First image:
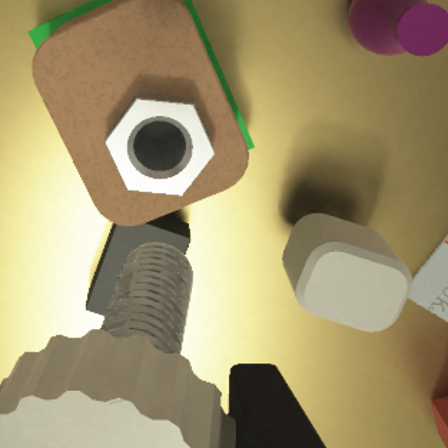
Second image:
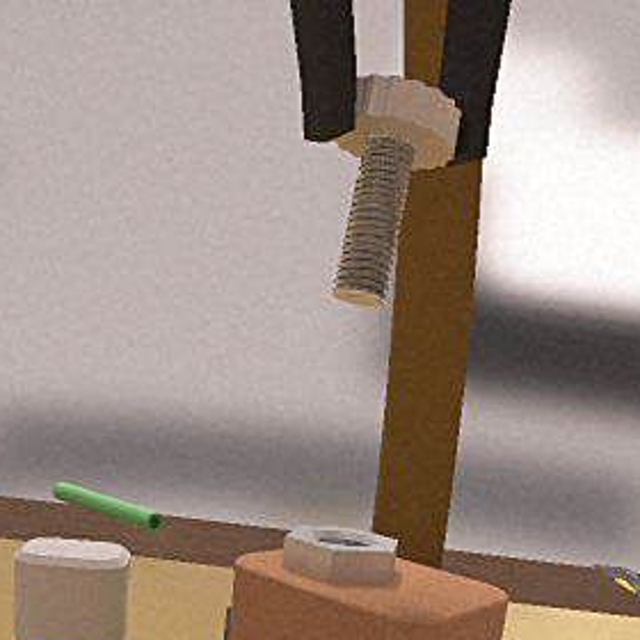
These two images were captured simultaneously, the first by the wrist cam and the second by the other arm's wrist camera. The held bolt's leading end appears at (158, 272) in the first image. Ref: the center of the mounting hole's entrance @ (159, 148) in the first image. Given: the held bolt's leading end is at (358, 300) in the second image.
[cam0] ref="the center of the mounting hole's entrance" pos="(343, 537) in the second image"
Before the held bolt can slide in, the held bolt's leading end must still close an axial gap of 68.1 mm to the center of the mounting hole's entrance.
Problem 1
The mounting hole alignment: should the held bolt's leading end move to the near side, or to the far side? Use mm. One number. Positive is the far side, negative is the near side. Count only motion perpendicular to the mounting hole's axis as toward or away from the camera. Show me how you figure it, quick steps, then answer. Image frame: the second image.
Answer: The second image: leading end at (358, 300), mounting hole at (343, 537)
The first image: leading end at (158, 272), mounting hole at (159, 148)
Let g be the gap along the axis, d the offset away from the second image's camera, and s the offset to the right in the second image
s ≈ -3.2 mm
In the second image it looks 68.3 mm out along the axis: 0.98 g + 0.2 d = 68.3
In the first image it looks 27.4 mm out along the axis: 0.28 g + 0.83 d - 0.48 s = 27.4
Solving: g = 68.0 mm, d = 8.2 mm
Answer: -8.2
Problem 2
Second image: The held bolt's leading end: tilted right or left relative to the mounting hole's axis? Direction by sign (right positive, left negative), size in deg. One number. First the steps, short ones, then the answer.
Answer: Leading end at (358, 300)
50 mm back along its center line: (390, 145)
If it were straight, that would be at (374, 136)
The difference has a component of 17.0 px right
At about 3.4 px/mm, that's 17.0 / 3.4 = 5.0 mm
Its tail end leans asin(5.0 / 50) = 6° that way, so its leading end points left
Answer: -6
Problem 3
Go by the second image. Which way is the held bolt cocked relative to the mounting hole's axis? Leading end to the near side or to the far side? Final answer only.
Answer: near side
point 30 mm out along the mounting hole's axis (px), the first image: (160, 179)
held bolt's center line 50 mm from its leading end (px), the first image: (114, 435)
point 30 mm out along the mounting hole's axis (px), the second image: (355, 433)
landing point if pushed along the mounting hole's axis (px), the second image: (332, 531)
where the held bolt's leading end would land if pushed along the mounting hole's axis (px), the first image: (156, 173)
